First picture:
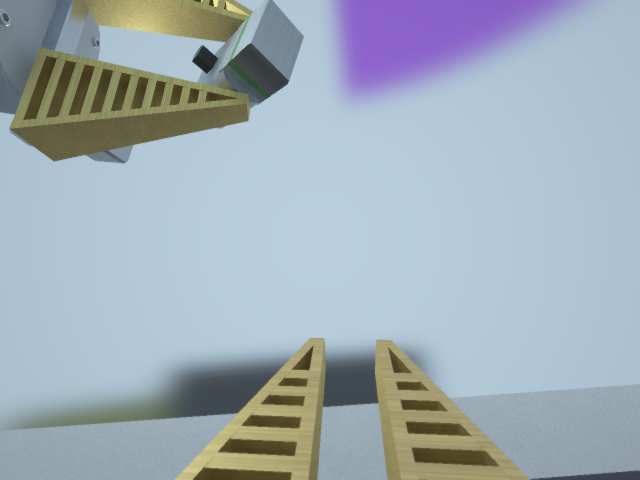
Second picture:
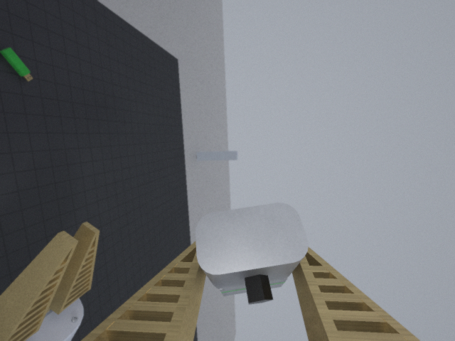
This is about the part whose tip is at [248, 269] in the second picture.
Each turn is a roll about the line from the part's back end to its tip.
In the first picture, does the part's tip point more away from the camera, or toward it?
toward
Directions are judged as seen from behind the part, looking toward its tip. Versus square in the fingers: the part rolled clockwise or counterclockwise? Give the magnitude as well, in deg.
10.3° counterclockwise
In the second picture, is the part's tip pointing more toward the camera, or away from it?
away
